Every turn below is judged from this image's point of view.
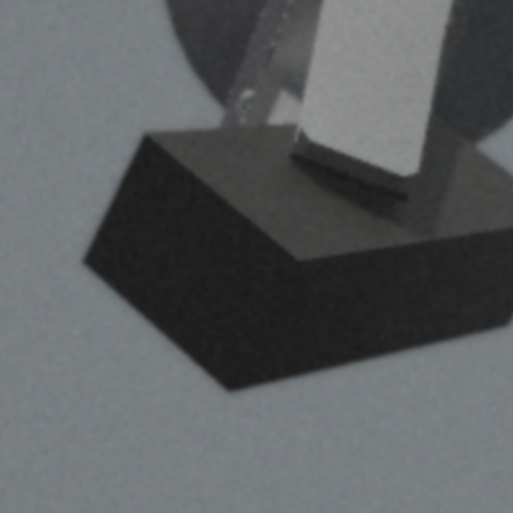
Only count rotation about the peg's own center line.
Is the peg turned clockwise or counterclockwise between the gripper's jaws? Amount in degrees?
Clockwise, 5 deg
